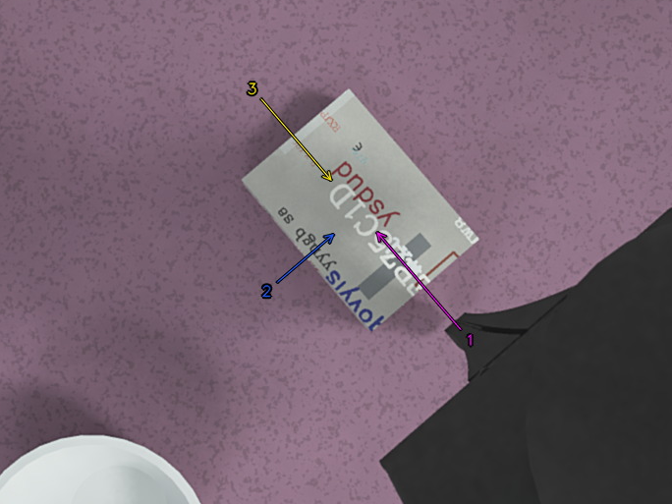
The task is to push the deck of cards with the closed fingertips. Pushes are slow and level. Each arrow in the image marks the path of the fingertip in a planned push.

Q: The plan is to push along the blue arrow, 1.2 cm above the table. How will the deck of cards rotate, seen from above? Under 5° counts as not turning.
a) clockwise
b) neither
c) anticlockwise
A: b
